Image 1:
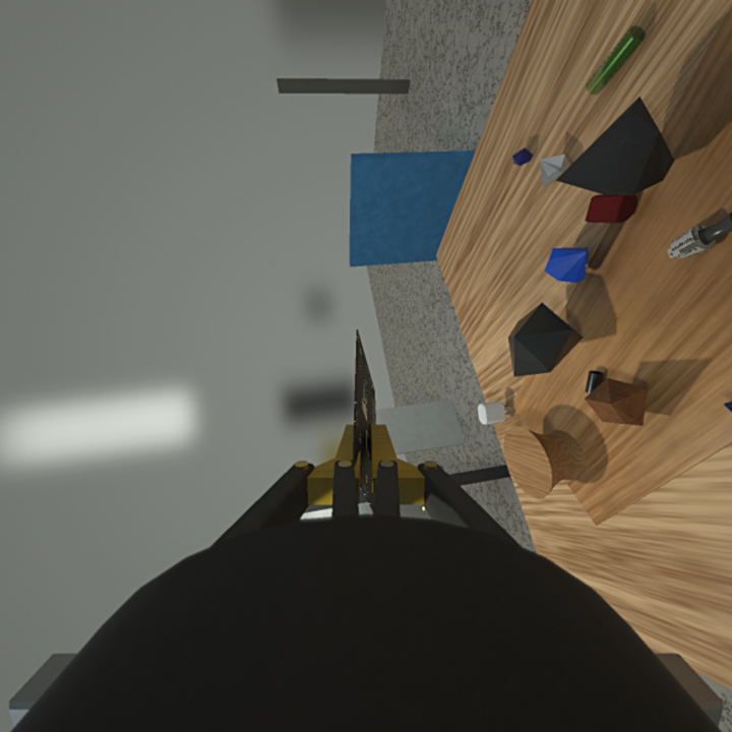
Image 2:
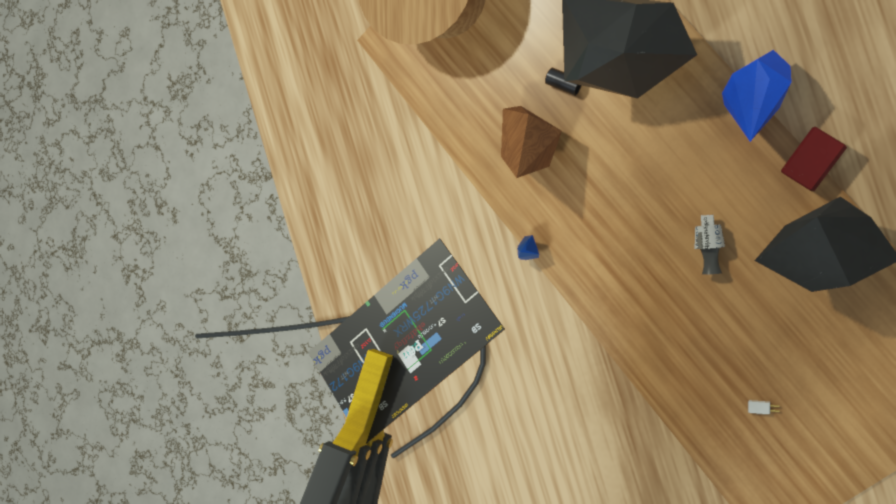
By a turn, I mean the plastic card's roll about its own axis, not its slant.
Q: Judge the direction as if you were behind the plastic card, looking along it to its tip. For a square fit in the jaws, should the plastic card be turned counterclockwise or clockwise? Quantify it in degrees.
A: clockwise, 12 deg
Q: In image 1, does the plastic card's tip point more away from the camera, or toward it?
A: away
